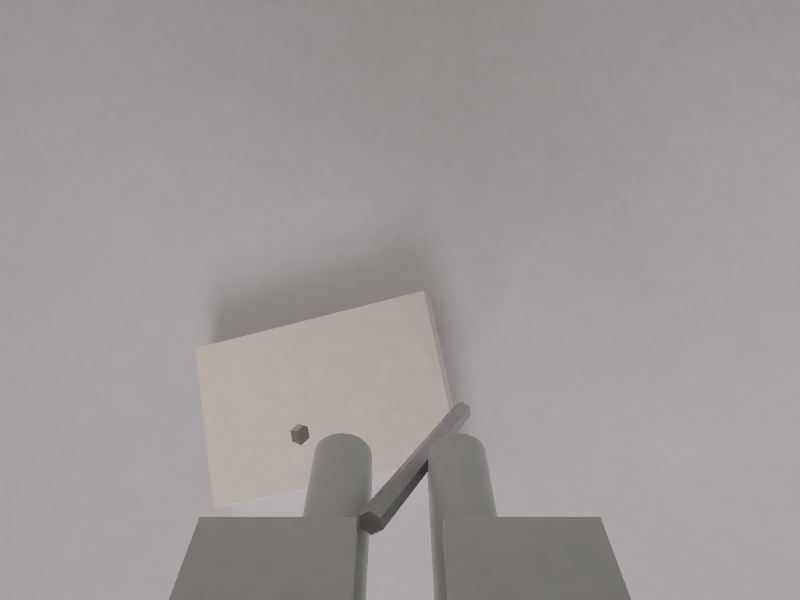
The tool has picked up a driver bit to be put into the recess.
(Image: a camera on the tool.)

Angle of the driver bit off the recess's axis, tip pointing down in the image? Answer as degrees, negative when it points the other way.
-19.4
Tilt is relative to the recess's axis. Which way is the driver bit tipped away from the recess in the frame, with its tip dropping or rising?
rising
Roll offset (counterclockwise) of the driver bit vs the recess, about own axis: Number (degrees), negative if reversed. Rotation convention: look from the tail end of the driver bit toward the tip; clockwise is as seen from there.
-13.4
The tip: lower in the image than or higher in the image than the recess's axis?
Higher
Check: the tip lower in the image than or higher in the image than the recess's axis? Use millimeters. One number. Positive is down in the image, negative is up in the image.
-4
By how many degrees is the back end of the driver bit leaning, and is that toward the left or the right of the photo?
7.4°, toward the left.
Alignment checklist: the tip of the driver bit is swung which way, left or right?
right
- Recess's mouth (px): (299, 434)
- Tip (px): (462, 410)
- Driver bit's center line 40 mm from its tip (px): (389, 499)
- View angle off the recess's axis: 21.2°
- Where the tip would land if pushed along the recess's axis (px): (464, 411)
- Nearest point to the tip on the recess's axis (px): (293, 433)
